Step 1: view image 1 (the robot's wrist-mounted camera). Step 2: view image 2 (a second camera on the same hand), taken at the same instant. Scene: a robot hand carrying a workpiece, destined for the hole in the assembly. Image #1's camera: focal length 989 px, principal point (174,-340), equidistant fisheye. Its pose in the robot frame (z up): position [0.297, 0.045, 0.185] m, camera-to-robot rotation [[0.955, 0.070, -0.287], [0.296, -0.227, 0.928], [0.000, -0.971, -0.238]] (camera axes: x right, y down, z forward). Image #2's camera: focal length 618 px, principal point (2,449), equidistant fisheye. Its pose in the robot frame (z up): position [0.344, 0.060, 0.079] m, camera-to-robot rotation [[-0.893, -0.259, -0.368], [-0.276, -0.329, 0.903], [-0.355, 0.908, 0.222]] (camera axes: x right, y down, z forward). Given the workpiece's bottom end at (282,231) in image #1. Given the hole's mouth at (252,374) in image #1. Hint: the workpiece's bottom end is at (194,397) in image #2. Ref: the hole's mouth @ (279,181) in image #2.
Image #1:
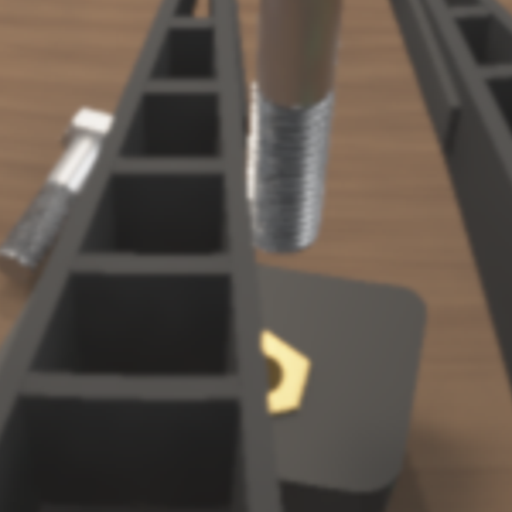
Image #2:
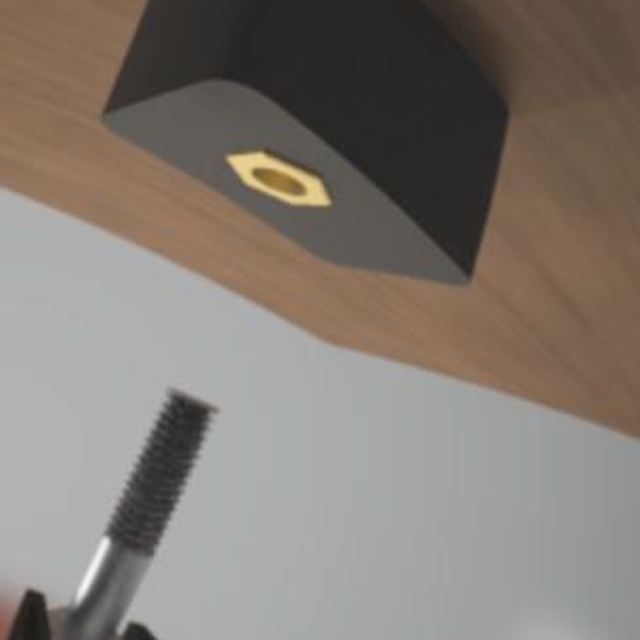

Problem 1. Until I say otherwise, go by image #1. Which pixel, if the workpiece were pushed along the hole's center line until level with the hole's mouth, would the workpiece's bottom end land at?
(265,391)

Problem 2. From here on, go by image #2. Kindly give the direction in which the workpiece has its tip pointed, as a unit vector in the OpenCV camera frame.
[0.36, -0.91, -0.22]

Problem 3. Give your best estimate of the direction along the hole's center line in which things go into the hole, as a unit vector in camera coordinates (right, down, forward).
[0.36, -0.91, -0.22]

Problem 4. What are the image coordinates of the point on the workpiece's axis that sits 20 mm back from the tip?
(145,507)

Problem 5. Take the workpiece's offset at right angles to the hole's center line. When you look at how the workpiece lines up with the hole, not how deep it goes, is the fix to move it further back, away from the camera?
Yes

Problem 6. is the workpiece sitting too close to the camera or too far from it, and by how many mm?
too close to the camera, 4.3 mm

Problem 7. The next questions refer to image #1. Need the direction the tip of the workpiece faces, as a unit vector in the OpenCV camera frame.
[0.00, 0.97, 0.24]

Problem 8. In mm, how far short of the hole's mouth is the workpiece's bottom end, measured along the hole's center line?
41.0 mm

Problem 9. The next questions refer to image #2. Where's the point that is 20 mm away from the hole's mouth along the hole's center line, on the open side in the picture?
(241,284)

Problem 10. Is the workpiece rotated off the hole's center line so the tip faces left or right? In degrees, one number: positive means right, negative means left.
0.0

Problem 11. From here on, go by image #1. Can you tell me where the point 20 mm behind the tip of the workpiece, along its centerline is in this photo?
(291,125)

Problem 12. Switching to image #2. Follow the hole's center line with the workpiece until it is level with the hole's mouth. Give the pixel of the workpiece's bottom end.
(279,173)
